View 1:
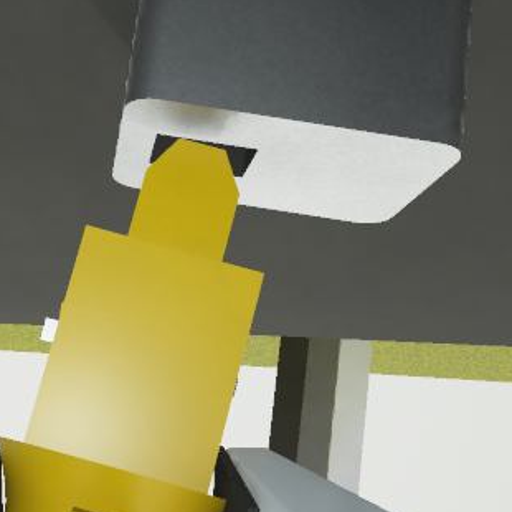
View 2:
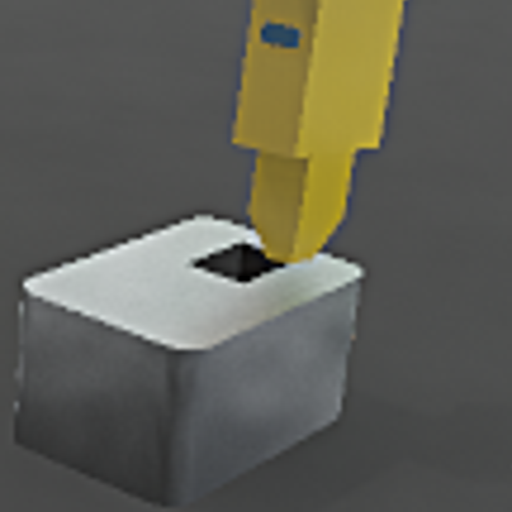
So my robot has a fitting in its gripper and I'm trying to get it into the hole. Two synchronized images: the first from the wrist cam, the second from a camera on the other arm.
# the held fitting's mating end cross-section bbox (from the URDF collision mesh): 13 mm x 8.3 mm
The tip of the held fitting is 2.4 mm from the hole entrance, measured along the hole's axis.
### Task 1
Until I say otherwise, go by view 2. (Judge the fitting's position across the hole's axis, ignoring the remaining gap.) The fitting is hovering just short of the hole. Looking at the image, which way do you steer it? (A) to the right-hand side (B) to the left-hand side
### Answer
B

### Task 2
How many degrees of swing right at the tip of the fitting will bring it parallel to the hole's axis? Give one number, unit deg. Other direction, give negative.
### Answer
1

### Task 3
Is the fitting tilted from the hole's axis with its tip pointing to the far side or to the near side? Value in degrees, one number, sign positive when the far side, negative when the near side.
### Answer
-7

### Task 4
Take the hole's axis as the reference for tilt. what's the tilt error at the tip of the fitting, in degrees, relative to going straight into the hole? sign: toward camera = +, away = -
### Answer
+7°

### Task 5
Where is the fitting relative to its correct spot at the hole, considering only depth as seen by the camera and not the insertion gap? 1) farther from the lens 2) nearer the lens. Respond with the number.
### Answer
2

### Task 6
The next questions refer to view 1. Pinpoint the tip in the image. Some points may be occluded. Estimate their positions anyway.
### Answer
[200, 149]

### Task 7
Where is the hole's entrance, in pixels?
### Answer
[201, 156]

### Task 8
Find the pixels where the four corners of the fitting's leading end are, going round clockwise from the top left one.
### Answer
[179, 137], [225, 150], [220, 161], [176, 149]

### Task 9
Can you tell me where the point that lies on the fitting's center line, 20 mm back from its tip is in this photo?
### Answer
[163, 283]

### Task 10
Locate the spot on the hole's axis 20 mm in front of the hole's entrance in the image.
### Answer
[184, 283]

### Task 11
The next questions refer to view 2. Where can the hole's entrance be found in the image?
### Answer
[242, 262]

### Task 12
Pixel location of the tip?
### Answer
[289, 258]

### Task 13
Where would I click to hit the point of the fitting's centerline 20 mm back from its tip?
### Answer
[312, 119]

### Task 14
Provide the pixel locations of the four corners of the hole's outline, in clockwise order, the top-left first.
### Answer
[185, 263], [242, 241], [298, 260], [243, 284]

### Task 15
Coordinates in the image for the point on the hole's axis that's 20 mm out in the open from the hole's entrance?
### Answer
[259, 128]

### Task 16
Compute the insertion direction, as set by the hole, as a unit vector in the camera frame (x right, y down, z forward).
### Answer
[-0.10, 0.89, 0.44]

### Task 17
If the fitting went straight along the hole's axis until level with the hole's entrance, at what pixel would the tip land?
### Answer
[287, 274]

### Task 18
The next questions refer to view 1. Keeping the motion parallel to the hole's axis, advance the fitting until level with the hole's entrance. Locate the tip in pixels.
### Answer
[202, 134]
